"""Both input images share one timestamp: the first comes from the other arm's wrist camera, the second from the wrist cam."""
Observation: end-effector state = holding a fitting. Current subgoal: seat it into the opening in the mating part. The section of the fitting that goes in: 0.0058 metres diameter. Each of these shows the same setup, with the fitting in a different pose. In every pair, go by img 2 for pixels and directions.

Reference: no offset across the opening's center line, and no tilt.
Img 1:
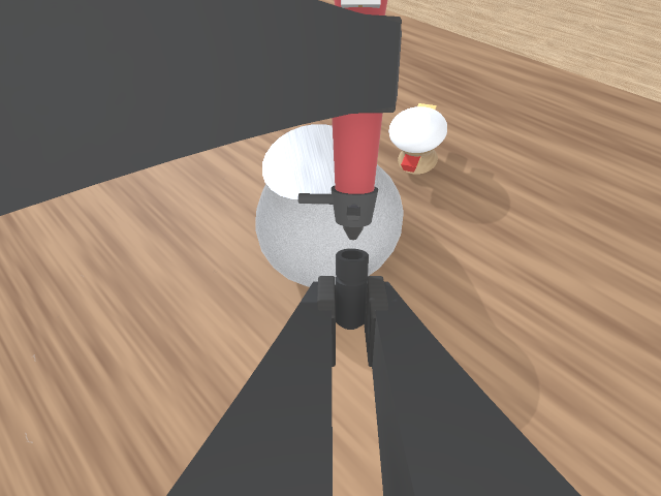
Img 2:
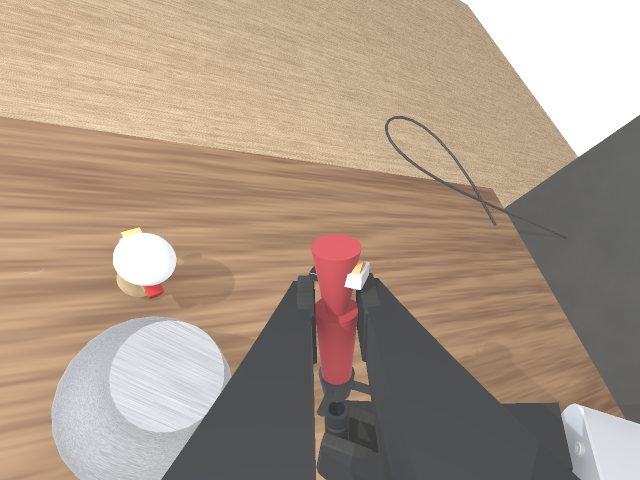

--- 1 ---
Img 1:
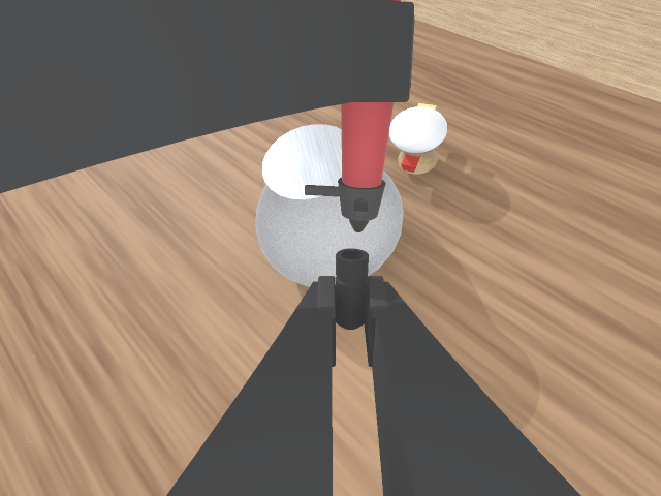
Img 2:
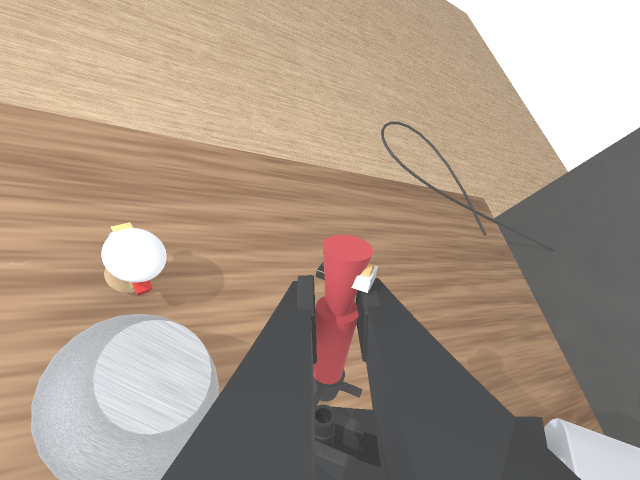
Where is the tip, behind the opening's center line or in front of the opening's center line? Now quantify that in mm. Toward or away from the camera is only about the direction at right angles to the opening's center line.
behind, 1.8 mm
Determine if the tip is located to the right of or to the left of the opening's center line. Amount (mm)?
left, 0.6 mm

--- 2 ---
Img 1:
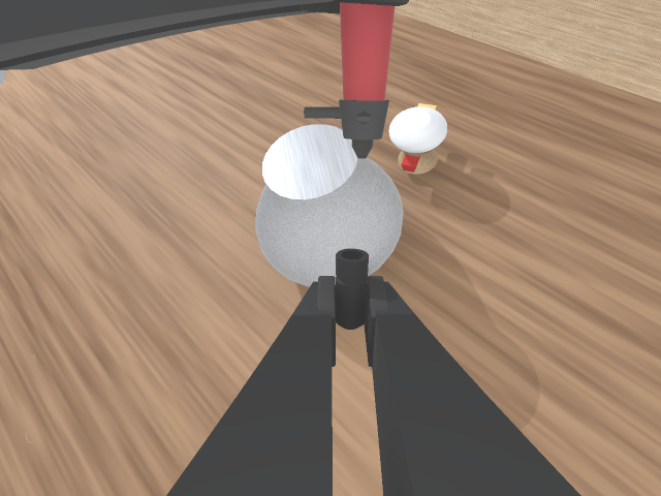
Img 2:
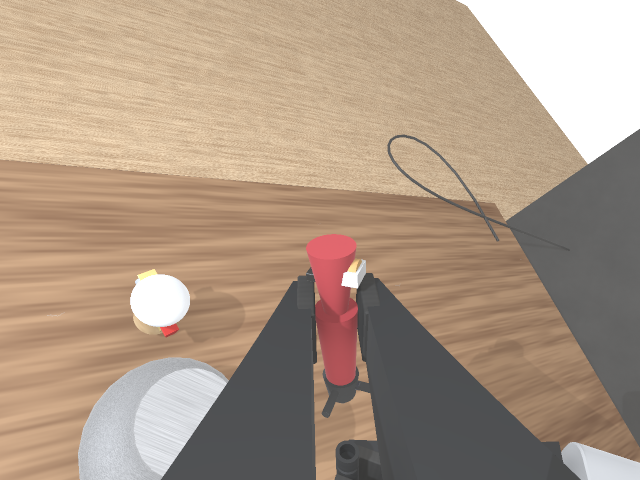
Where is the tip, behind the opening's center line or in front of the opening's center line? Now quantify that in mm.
behind, 2.3 mm
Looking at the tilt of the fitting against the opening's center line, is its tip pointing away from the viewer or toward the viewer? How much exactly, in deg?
0°
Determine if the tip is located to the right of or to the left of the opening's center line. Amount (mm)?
left, 1.4 mm

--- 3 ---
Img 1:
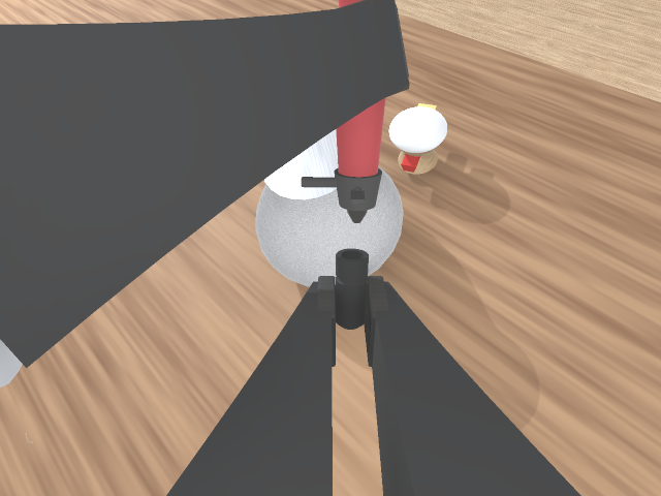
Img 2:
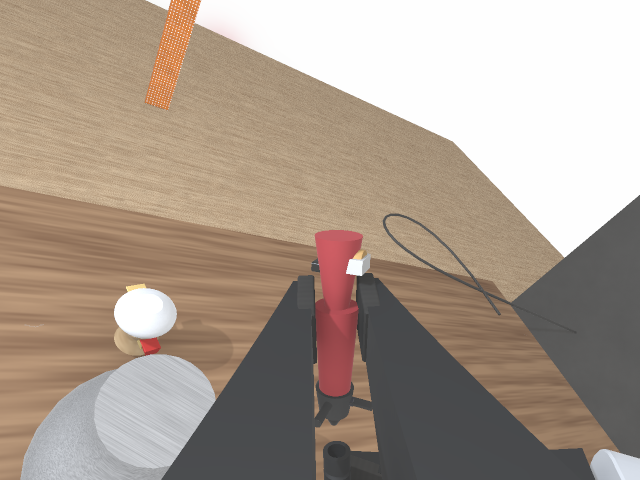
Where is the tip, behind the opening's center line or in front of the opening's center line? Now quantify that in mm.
behind, 1.4 mm
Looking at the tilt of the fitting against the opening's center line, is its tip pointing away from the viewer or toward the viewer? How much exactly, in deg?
away, 2°
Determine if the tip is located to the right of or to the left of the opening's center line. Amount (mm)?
left, 0.8 mm

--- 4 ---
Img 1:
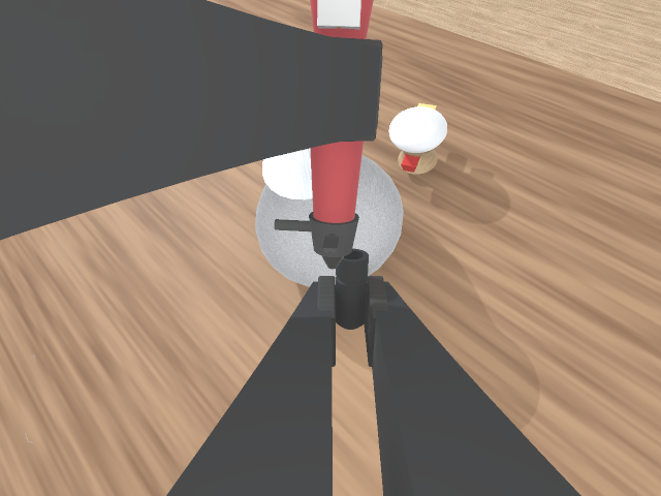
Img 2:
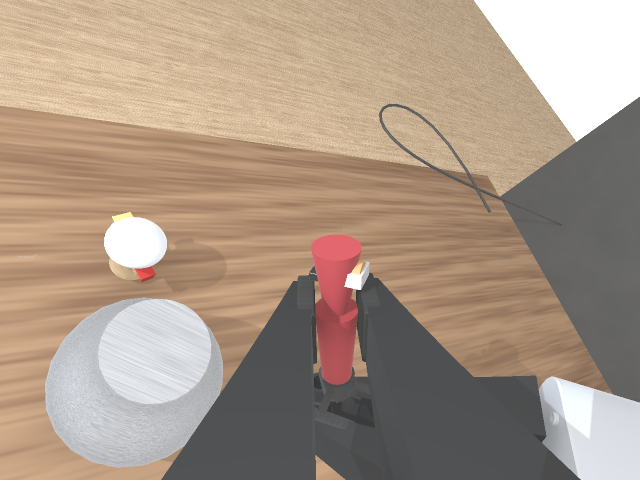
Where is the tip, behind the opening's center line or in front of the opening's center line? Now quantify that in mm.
in front, 8.5 mm
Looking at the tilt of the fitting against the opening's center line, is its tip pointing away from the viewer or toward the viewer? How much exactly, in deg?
toward, 1°
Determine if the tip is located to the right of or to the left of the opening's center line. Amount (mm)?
right, 6.3 mm
